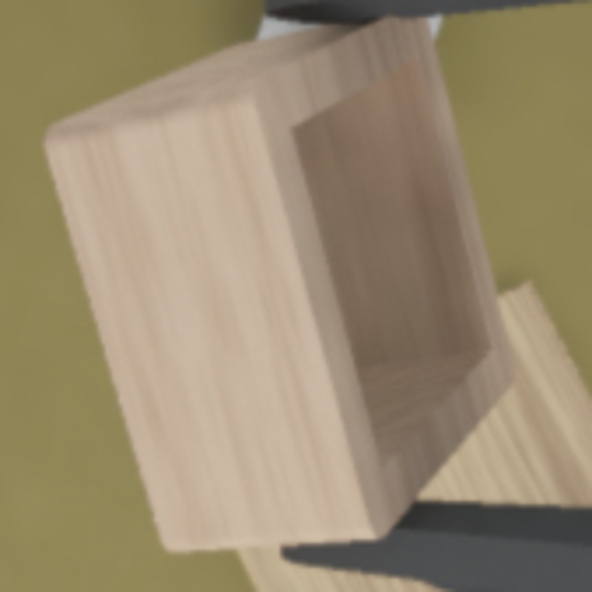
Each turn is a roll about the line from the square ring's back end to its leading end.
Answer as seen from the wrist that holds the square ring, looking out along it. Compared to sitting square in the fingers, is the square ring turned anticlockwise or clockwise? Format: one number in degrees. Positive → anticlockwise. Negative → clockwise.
16
